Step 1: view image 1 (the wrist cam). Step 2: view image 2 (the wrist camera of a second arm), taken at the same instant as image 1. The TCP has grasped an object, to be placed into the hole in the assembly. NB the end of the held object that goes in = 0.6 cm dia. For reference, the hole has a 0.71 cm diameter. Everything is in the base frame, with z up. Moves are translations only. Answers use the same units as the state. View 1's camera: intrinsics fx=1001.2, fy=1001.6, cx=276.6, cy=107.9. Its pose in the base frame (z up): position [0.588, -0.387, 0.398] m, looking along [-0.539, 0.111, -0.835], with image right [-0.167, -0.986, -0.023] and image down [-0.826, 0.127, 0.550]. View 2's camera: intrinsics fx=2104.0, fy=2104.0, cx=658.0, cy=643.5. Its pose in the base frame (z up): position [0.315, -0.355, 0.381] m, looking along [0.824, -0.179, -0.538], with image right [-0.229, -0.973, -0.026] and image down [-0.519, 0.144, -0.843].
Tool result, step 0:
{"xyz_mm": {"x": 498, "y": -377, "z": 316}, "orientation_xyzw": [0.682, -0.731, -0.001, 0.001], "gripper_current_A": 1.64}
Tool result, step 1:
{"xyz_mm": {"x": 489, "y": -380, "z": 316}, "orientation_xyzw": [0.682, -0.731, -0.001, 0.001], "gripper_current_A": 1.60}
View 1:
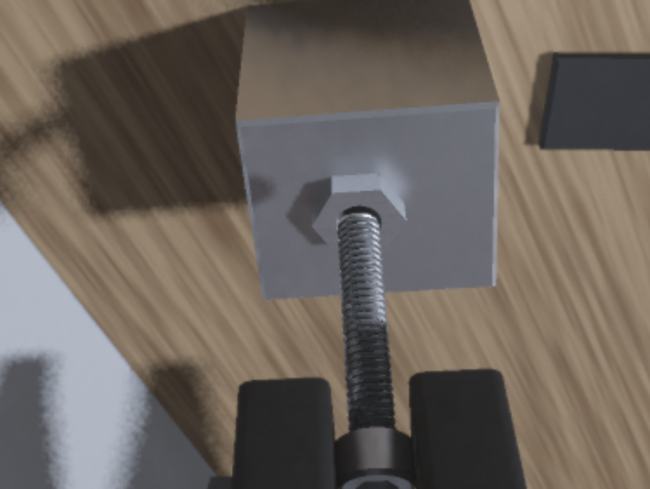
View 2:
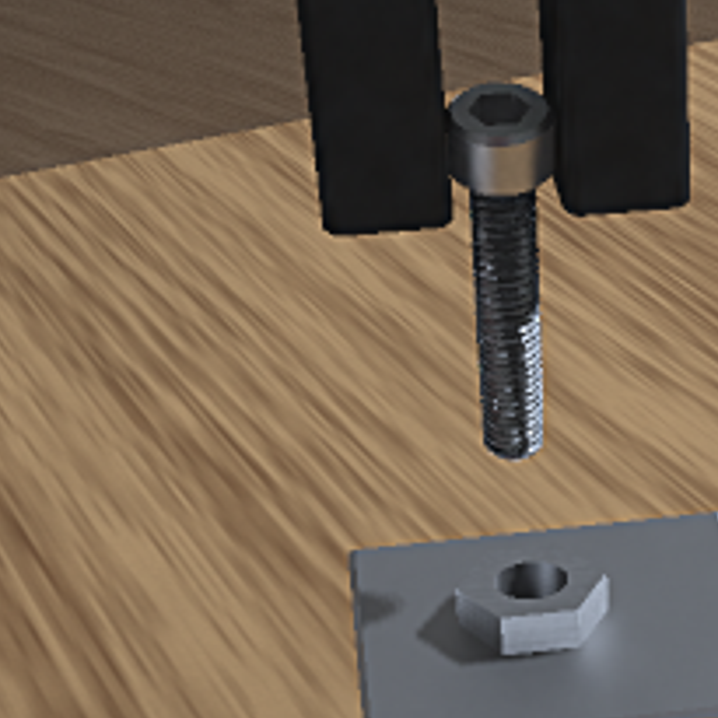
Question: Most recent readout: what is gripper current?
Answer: 1.60 A

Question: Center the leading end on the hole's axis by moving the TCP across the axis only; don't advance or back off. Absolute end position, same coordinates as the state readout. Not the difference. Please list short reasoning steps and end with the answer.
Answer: Now at {"x": 489, "y": -380, "z": 316}
Move by {"x": -9, "y": 0, "z": 0}
x: 489 - 9 = 480
y: -380 + 0 = -380
z: 316 + 0 = 316
=> {"x": 480, "y": -380, "z": 316}

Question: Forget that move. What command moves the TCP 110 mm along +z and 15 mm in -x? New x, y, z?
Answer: {"x": 474, "y": -380, "z": 426}
